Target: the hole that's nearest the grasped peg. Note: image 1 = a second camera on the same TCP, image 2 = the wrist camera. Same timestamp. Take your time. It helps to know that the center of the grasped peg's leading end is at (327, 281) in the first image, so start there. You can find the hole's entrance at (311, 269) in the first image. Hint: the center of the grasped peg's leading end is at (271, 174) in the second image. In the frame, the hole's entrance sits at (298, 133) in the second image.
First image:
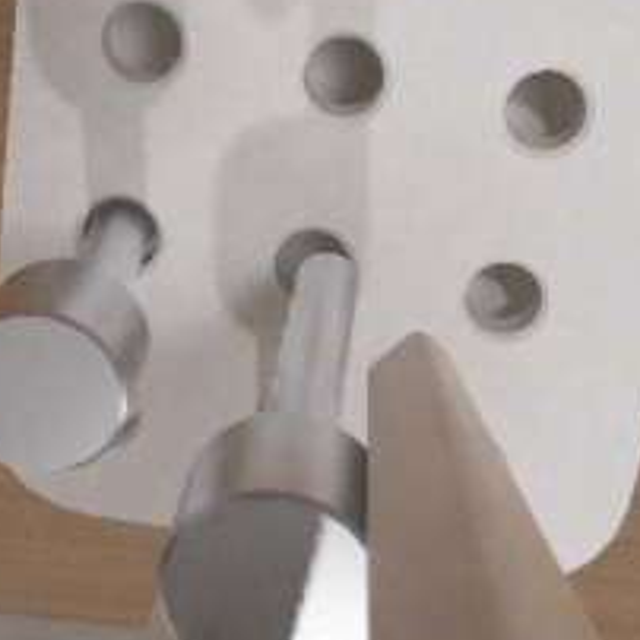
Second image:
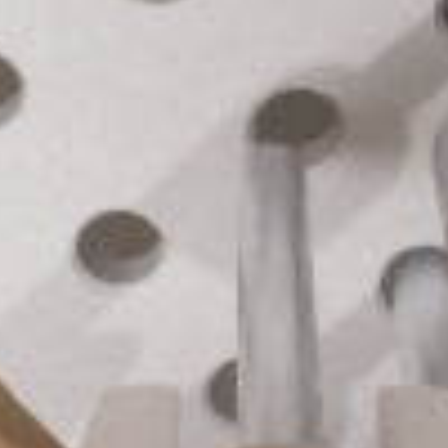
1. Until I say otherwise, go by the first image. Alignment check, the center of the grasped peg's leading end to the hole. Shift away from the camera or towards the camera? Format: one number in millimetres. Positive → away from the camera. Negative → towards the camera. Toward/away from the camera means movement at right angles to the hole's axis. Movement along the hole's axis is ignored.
2.1

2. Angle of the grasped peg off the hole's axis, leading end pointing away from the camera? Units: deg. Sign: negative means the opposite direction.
1

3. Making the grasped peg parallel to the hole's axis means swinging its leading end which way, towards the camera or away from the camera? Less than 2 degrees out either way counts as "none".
none
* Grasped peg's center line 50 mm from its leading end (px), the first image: (287, 501)
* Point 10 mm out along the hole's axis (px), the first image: (305, 302)
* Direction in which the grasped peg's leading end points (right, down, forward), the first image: [0.07, -0.40, 0.91]
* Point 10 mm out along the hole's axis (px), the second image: (302, 185)
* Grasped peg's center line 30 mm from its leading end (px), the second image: (278, 362)
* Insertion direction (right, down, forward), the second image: [0.00, -0.59, 0.81]
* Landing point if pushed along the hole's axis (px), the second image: (268, 131)
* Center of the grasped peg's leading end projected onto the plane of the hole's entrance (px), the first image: (331, 254)
